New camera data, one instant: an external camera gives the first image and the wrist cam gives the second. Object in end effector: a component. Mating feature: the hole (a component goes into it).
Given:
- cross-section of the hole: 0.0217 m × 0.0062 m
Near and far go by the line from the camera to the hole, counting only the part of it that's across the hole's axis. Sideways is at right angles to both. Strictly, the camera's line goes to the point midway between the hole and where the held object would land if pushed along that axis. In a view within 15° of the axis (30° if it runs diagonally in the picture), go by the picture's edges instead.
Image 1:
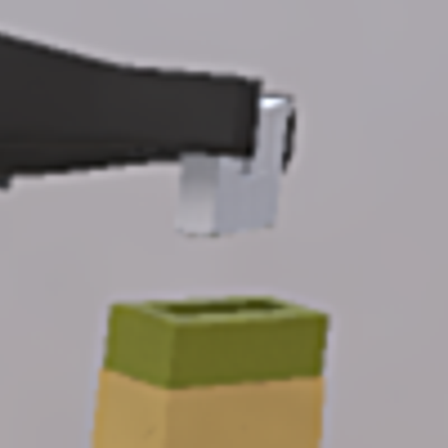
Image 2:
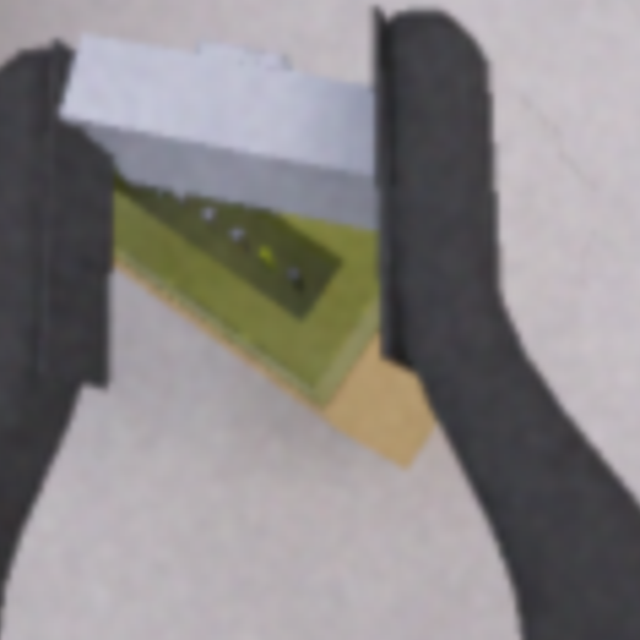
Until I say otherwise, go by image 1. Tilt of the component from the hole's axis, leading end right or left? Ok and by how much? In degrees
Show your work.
Leading end at (225, 230)
10 mm back along its center line: (233, 158)
If it were straight, that would be at (233, 159)
The difference has a component of 0.5 px left
At about 7.28 px/mm, that's 0.5 / 7.28 = 0.1 mm
Its tail end leans asin(0.1 / 10) = 1° that way, so its leading end points right
=> Right, 1°
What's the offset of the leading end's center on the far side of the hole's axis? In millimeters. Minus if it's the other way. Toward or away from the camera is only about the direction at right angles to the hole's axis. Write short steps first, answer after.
Image 1: leading end at (225, 230), hole at (222, 307)
Image 2: leading end at (267, 173), hole at (219, 218)
Let g be the gap along the axis, d the offset away from image 1's camera, and s the offset to the right in image 1
s ≈ -0.7 mm
In image 1 it looks 10.8 mm out along the axis: 0.98 g + 0.18 d = 10.8
In image 2 it looks 4.9 mm across the axis (right is positive): -0.94 d + 0.33 s = 4.9
Solving: g = 12.0 mm, d = -5.5 mm
=> -5.5
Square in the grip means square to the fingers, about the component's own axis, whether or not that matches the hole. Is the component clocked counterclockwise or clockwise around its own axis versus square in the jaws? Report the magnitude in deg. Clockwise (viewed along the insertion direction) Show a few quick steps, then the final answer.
Across its leading end, its midline runs from (207, 227) to (243, 232)
Square in the fingers, that would run from (206, 227) to (245, 232)
So it's rolled about 13° clockwise
=> Clockwise, 13°
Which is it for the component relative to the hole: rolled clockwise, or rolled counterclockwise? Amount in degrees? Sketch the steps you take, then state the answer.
Across its leading end, its midline runs from (207, 227) to (243, 232)
Matched to the hole, that would run from (212, 226) to (239, 233)
So it's rolled about 23° counterclockwise
=> Counterclockwise, 23°
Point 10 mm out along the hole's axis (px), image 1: (230, 238)
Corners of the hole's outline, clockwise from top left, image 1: (149, 306), (263, 300), (292, 309), (178, 316)
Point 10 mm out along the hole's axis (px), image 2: (200, 187)
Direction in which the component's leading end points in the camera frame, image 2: [0.16, 0.37, 0.92]
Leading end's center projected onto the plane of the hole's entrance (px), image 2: (284, 212)
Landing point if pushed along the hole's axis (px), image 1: (216, 314)
